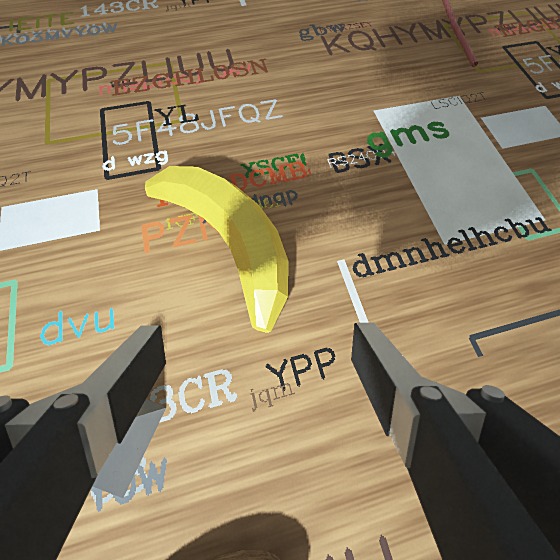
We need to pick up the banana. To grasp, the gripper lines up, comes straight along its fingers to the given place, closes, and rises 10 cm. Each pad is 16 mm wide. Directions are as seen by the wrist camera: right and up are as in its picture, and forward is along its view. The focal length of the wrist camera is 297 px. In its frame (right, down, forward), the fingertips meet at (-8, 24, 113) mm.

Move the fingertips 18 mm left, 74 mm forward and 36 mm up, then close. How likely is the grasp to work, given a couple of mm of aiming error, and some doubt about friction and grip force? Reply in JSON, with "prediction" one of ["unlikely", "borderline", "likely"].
{"prediction": "borderline"}

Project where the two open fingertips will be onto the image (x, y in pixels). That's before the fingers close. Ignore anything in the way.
(181, 262) and (295, 261)
